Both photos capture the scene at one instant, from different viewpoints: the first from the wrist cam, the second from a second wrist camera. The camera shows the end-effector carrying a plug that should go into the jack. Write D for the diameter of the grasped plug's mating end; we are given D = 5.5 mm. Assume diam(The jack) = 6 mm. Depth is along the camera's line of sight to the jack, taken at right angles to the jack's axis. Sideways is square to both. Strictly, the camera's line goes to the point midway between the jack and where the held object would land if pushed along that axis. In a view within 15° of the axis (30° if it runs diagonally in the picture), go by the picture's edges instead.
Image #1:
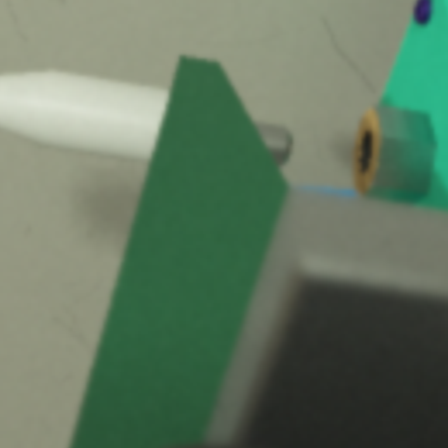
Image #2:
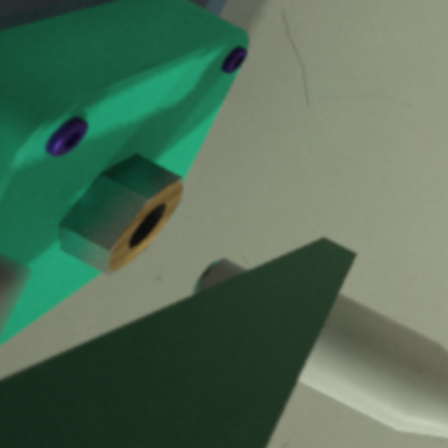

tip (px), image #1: [288, 148]
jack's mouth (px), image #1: [366, 151]
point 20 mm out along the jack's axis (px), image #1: [218, 129]
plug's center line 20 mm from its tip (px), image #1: [138, 123]
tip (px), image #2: [204, 276]
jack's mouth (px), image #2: [147, 225]
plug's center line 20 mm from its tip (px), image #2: [338, 344]
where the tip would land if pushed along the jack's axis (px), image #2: [131, 238]
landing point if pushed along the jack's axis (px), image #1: [369, 160]

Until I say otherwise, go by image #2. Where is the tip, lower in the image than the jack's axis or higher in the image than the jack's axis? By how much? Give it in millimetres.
2.0 mm lower

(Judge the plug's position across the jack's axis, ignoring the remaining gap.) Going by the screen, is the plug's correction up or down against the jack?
The correction is up on the screen.

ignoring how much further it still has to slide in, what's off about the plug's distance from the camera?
it's too close

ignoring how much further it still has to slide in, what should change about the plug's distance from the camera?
make it farther

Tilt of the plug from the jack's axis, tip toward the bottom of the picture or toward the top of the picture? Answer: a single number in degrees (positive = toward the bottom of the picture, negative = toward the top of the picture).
0.8

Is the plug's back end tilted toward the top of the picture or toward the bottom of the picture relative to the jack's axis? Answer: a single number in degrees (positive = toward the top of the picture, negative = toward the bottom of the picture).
0.8

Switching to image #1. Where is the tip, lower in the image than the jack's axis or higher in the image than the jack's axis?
lower

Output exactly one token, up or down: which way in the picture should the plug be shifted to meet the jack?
up
